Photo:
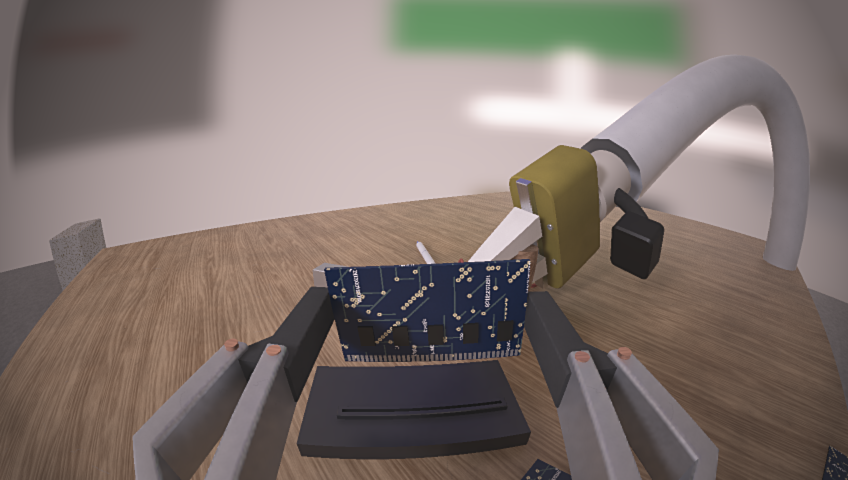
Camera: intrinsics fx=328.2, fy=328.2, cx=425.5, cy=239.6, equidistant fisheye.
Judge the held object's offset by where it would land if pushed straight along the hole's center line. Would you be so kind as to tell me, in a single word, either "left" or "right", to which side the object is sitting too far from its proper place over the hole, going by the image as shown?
right
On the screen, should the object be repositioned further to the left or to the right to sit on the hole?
It should be repositioned further to the left.
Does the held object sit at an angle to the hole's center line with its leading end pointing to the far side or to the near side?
Far side
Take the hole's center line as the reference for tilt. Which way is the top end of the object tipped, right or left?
It's tipped left.
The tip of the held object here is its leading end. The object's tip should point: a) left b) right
a
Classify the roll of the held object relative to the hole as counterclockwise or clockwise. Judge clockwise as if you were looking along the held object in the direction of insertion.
Clockwise
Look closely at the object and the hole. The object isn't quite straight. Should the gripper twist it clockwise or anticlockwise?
anticlockwise
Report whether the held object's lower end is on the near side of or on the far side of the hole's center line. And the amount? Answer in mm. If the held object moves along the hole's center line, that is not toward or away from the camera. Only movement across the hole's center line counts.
Far side, 2.3 mm
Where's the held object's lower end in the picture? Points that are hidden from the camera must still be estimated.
(431, 360)
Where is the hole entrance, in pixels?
(423, 409)
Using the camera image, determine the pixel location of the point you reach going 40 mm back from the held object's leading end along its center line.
(426, 278)
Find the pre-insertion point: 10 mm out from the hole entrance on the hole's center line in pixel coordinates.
(423, 394)
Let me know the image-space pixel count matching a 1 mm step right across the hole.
2.1
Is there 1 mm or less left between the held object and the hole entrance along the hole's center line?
No
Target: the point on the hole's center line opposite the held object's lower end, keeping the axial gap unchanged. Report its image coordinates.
(424, 363)
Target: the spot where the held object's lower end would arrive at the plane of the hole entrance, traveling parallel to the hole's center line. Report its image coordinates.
(430, 405)
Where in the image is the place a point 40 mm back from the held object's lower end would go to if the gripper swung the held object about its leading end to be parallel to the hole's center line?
(434, 275)
